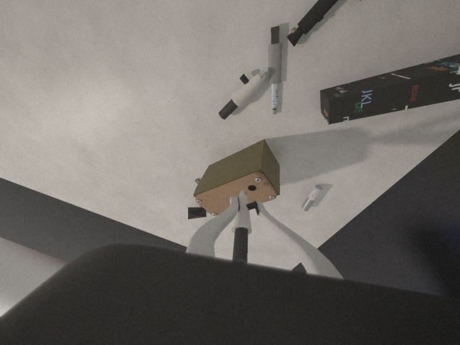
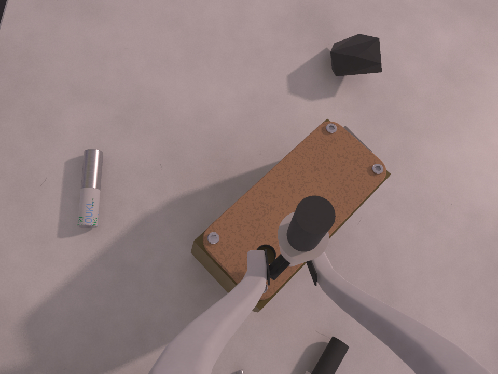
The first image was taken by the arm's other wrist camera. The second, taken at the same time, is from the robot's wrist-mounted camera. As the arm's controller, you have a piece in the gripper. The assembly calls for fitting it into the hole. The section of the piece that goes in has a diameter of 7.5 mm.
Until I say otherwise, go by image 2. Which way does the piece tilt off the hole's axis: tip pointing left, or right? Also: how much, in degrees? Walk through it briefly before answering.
Tip at (290, 257)
50 mm back along its center line: (308, 226)
If it were straight, that would be at (315, 225)
The difference has a component of 7.2 px left
At about 3.37 px/mm, that's 7.2 / 3.37 = 2.1 mm
Its rear end leans asin(2.1 / 50) = 2° that way, so its tip points right
Answer: Right, 2 degrees

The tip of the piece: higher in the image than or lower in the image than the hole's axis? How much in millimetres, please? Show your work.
Tip at (290, 257), hole at (265, 254)
Gap along the axis ≈ 12.0 mm
Pushed straight in, it lands at (286, 262)
Its miss has a component of 8.0 px toward the bottom of the picture
Scale that way ≈ 2.3 px/mm
Offset = 8.0 / 2.3 = 3.5 mm
Answer: Lower, 3.5 mm

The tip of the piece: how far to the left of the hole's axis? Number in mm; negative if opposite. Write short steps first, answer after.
Tip at (290, 257), hole at (265, 254)
Gap along the axis ≈ 12.0 mm
Pushed straight in, it lands at (286, 262)
Its miss has a component of 20.1 px right
Scale that way ≈ 2.29 px/mm
Offset = 20.1 / 2.29 = 8.8 mm
Answer: -8.8
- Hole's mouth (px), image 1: (252, 188)
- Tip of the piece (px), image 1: (243, 193)
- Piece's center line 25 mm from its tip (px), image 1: (242, 215)
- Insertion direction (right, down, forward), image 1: [0.14, -0.68, 0.72]
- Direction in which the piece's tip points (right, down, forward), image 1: [0.10, -0.69, 0.72]
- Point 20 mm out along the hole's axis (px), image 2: (270, 244)
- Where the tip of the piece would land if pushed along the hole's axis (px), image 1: (244, 184)
